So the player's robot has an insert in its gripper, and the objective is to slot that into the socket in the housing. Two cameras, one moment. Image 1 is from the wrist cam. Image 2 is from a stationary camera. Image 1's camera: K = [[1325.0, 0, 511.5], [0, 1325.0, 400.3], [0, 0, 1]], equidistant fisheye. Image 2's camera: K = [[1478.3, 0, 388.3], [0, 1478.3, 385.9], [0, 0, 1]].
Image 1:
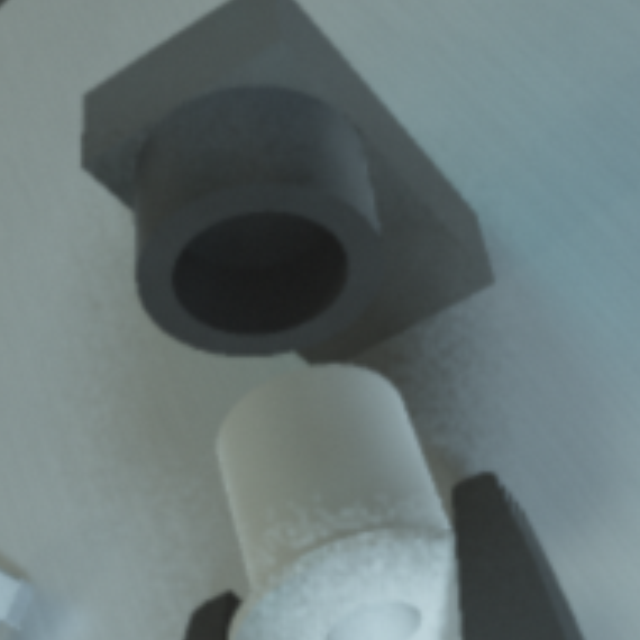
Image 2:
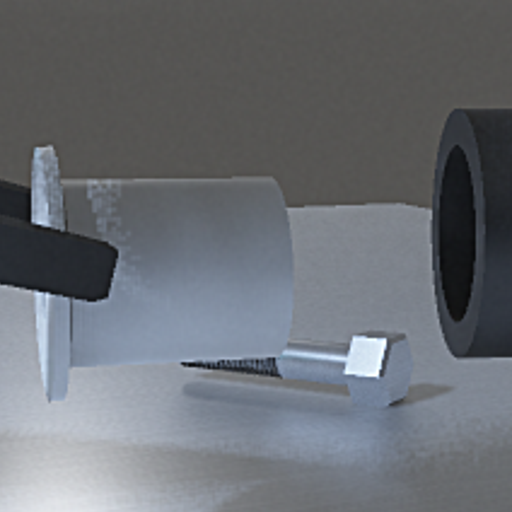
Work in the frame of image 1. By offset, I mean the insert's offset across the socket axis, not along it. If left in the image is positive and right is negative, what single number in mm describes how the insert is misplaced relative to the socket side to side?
-4.4 mm
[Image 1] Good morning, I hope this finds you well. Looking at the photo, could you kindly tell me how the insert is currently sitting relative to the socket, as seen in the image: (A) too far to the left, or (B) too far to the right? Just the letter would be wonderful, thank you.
B
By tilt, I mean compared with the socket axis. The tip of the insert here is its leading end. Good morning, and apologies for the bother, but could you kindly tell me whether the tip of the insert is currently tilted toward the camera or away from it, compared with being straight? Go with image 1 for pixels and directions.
Away
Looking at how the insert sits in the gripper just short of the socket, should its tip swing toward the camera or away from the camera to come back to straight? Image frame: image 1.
Its tip should swing 4.0° toward the camera.
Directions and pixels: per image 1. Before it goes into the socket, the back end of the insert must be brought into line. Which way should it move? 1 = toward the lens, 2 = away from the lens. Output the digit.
2
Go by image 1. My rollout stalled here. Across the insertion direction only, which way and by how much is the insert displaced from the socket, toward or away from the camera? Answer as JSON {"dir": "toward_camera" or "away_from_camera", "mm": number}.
{"dir": "away_from_camera", "mm": 2.7}
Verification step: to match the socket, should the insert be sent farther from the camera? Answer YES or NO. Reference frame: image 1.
NO
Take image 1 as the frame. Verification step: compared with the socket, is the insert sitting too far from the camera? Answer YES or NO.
YES
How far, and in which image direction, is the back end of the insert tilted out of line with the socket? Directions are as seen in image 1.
6.8° to the right
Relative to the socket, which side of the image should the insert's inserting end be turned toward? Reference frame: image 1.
Right
